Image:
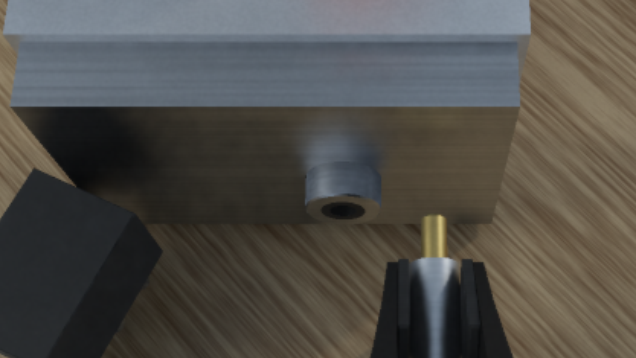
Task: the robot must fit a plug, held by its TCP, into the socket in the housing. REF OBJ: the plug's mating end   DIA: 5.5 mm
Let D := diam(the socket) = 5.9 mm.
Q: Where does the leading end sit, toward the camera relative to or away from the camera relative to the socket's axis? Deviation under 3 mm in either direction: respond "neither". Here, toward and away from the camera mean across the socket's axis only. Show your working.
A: Leading end at (433, 216), socket at (343, 210)
Gap along the axis ≈ 3.7 mm
Pushed straight in, it lands at (433, 200)
Its miss has a component of 11.1 px toward the camera
Scale that way ≈ 1.89 px/mm
Offset = 11.1 / 1.89 = 5.9 mm
Answer: toward

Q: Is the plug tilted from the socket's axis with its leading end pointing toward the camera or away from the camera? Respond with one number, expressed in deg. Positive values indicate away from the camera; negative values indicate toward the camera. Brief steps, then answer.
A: If it were straight, the plug would be seen about 67° from end-on
It's seen about 67° from end-on
Its tail end leans 67 - 67 = 0°
Answer: 0
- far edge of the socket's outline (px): (343, 216)
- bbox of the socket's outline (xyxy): [329, 205, 356, 216]
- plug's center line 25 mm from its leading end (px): (435, 331)
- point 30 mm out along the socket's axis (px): (340, 344)
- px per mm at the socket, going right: 4.6
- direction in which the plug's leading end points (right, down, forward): [0.00, -0.95, 0.30]
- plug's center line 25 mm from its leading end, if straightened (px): (434, 331)
